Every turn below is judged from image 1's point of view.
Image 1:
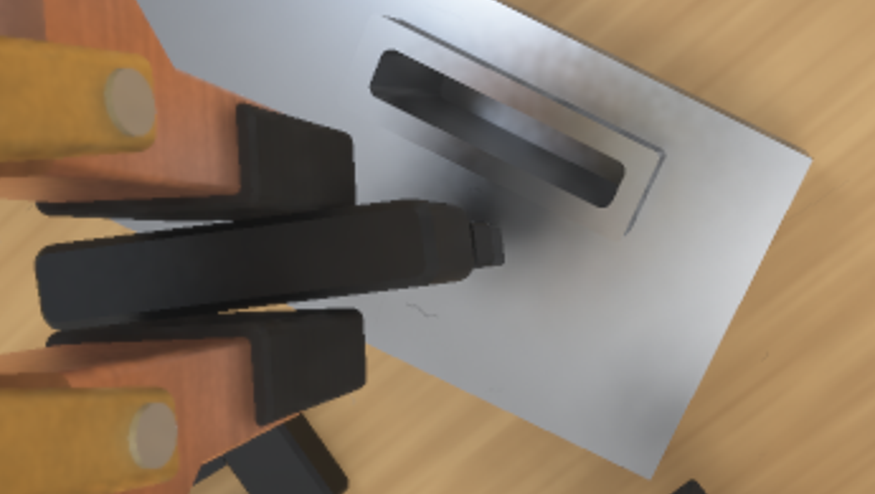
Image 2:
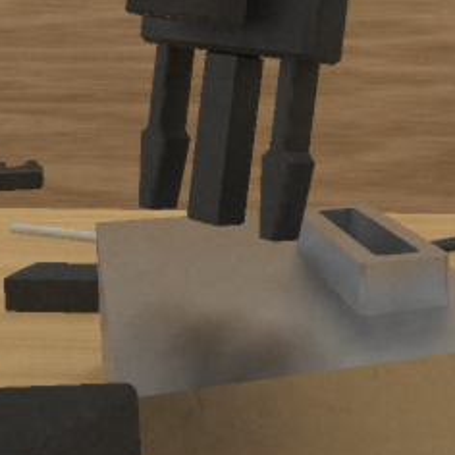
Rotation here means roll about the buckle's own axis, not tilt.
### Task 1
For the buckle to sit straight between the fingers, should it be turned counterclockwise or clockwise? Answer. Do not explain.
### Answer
Clockwise

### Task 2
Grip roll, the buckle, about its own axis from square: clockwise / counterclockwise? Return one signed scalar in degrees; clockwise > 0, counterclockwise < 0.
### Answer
-5
